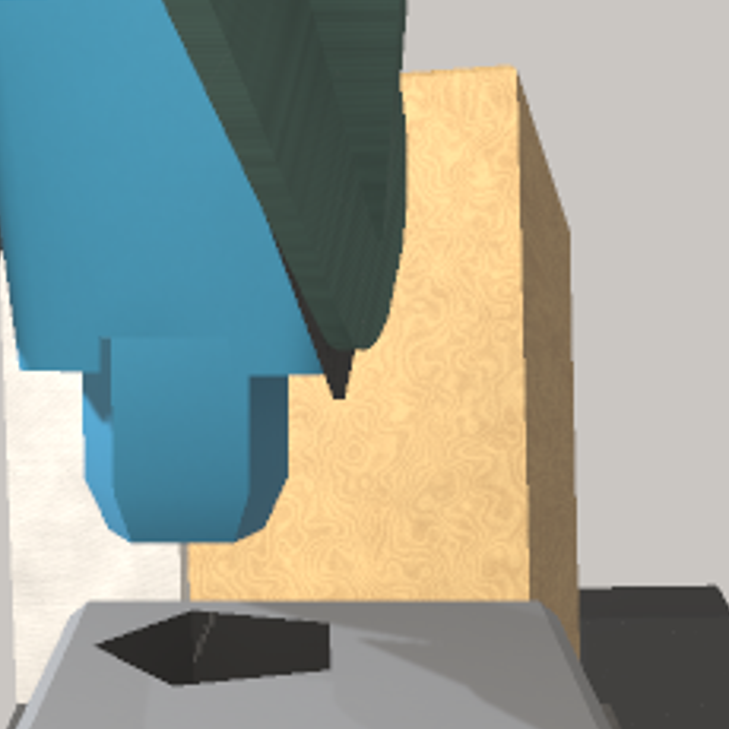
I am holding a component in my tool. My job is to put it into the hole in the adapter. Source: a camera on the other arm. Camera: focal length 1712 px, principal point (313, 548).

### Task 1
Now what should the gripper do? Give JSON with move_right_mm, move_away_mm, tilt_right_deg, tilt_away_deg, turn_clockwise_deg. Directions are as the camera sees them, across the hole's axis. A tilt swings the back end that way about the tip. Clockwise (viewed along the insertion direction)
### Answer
{"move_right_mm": 2.9, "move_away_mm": -25.0, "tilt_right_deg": 0, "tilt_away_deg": -5, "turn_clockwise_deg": -16}
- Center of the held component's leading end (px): (185, 533)
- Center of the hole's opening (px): (224, 645)
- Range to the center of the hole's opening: 12.8 cm
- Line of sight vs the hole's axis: 72°
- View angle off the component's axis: 81°
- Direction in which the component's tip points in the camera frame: [0.00, 0.99, 0.16]
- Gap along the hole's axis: 2.5 mm
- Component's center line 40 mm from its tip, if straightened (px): (176, 61)
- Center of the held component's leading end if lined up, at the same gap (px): (223, 613)
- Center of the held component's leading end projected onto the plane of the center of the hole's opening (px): (186, 560)
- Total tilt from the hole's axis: 5°
